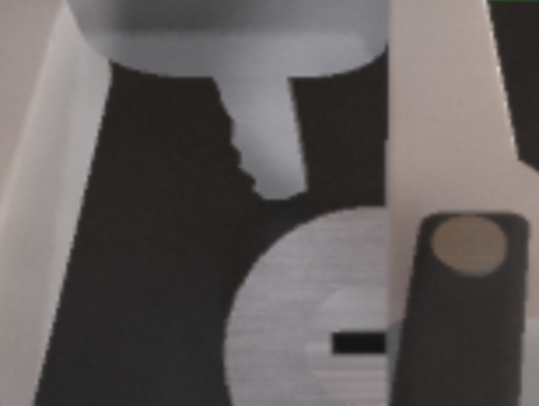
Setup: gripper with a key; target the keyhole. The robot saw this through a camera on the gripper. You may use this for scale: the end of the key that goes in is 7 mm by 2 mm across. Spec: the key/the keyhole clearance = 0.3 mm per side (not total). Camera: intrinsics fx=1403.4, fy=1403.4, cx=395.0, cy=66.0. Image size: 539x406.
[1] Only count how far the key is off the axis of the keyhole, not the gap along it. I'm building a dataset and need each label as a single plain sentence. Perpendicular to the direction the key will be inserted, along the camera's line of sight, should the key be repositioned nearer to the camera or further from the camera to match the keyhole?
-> It should be repositioned nearer to the camera.
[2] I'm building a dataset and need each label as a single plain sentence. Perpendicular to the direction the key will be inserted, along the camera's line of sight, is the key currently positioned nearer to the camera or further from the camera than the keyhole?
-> It is positioned further from the camera.
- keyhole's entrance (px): [366, 343]
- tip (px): [275, 190]
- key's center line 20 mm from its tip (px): [259, 119]
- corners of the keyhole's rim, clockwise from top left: [331, 331], [402, 330], [402, 354], [330, 355]
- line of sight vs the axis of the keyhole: 14.1°
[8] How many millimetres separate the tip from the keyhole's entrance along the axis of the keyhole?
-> Can't tell exactly from nearly end-on: roughly 0 to 5 mm. A side view would help.
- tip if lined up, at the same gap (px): [365, 338]
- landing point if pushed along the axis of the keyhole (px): [278, 196]
